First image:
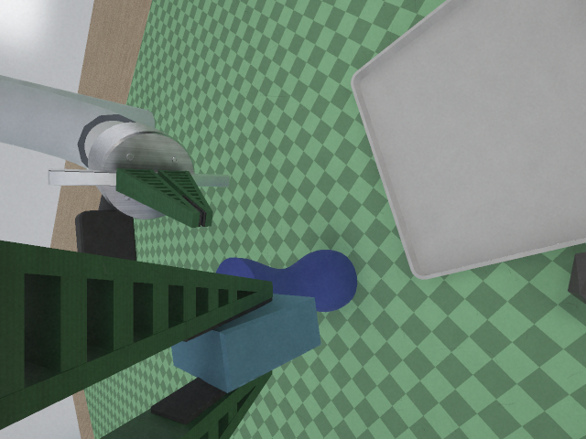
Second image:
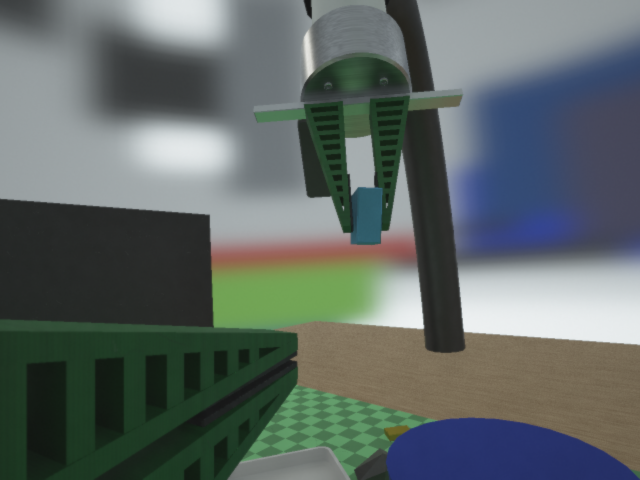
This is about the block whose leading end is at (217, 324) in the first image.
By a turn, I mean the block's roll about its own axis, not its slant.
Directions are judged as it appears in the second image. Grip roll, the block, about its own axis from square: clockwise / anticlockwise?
clockwise
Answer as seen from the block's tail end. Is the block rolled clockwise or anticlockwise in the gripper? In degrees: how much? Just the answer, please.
5 deg anticlockwise
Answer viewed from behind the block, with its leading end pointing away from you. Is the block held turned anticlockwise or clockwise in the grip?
anticlockwise
